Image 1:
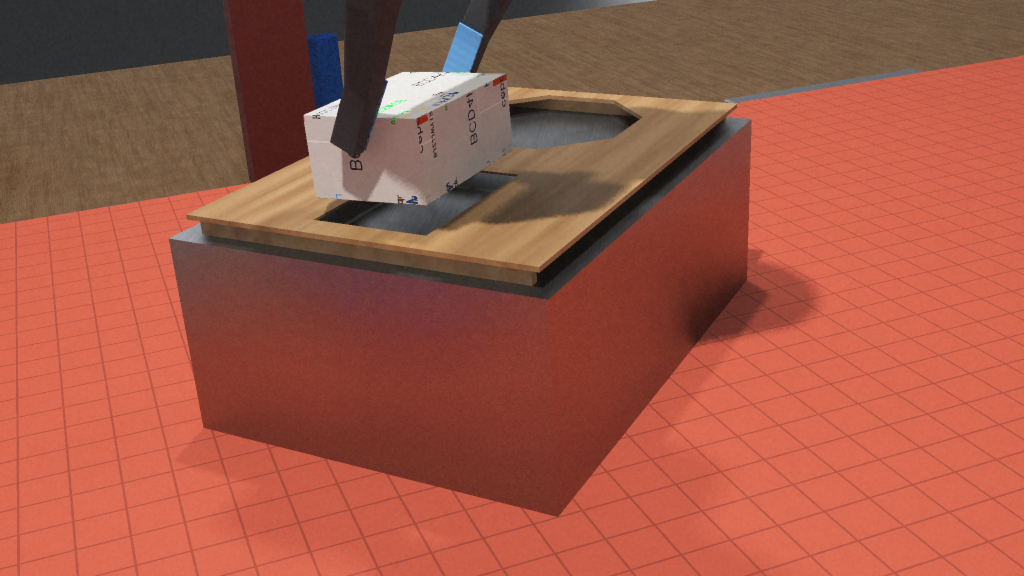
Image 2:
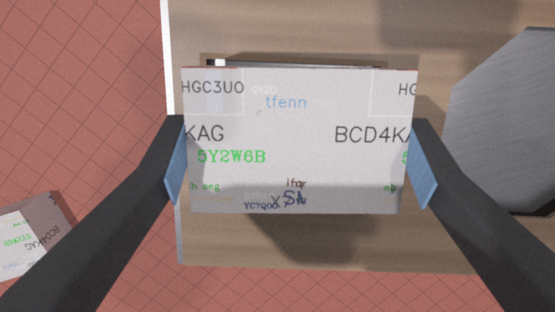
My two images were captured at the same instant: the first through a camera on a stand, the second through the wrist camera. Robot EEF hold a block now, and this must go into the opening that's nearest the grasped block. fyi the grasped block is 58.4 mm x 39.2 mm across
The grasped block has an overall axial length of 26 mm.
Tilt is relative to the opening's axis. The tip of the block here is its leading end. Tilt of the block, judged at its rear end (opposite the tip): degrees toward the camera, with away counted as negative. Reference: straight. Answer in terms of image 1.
-2°

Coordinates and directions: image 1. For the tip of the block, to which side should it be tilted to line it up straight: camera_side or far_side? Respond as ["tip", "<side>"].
["tip", "far_side"]

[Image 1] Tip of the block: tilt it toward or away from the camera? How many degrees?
Away, 2°

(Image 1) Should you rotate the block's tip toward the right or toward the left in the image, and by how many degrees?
Toward the left, 2°
